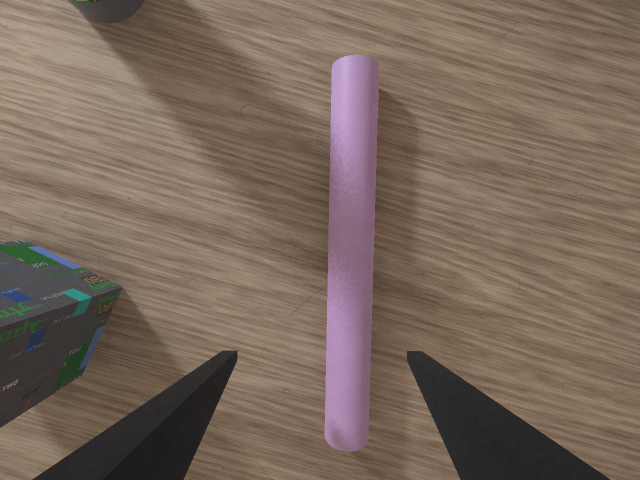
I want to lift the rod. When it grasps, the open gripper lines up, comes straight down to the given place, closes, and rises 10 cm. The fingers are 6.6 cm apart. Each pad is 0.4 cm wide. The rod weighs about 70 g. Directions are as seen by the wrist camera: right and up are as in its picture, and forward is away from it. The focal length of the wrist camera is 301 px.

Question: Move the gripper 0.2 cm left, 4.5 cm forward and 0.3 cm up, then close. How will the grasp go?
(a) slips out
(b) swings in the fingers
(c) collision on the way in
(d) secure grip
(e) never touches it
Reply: d

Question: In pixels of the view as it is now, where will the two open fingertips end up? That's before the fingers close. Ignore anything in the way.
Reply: (256, 317) and (378, 317)

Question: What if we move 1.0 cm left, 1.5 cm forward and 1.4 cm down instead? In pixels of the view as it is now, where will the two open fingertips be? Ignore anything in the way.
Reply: (224, 374) and (374, 375)

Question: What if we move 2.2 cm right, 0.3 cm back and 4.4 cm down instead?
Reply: (292, 474) and (466, 475)
